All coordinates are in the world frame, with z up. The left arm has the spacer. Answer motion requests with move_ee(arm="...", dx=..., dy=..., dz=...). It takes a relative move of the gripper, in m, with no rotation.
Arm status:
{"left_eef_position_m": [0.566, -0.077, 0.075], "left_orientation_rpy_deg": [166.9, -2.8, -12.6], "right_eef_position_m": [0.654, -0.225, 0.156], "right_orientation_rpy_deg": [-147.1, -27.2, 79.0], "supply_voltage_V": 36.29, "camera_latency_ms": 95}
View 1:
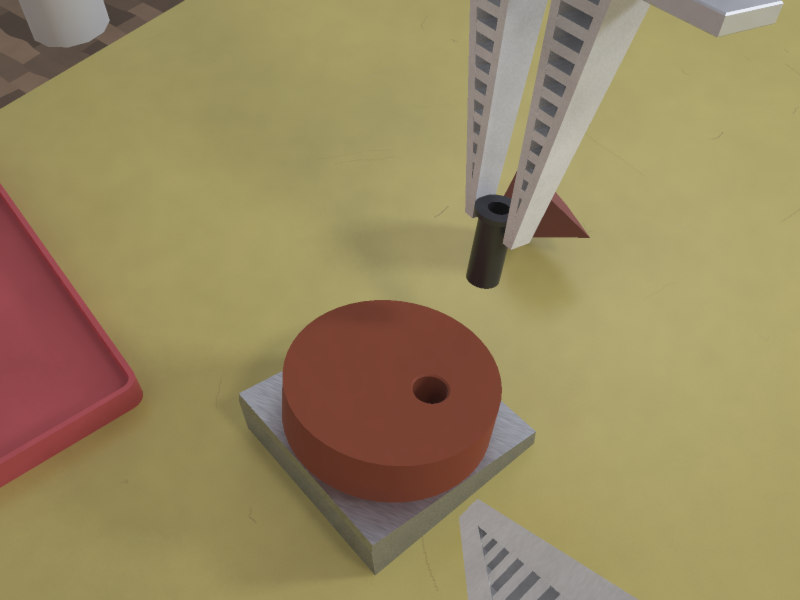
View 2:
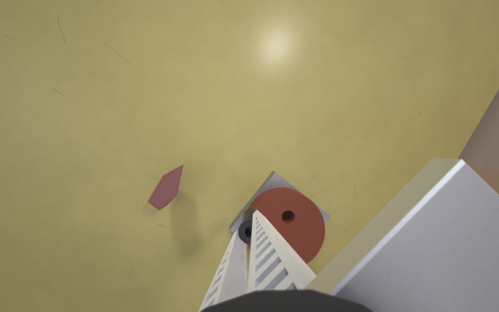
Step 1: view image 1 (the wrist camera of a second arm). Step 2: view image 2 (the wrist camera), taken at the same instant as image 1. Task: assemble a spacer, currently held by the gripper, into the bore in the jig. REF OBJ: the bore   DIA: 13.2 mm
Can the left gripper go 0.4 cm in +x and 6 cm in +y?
move_ee(arm="left", dx=0.004, dy=0.060, dz=0.000)
